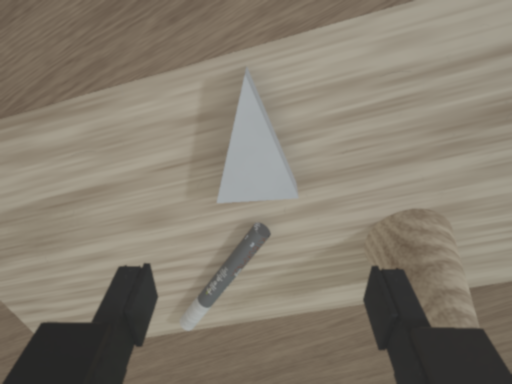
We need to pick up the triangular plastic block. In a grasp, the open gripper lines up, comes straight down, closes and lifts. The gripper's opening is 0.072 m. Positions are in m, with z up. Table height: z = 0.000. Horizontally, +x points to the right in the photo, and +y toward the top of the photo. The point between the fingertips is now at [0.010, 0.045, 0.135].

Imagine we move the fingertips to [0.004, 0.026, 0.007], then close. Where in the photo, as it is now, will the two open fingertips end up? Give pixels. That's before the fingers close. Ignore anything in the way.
[200, 158] and [304, 158]

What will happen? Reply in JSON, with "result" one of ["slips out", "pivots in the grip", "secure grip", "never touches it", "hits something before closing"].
{"result": "secure grip"}

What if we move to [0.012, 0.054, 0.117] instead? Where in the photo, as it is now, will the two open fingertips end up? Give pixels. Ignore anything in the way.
[168, 224] and [362, 226]

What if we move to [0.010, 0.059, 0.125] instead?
[156, 227] and [365, 229]
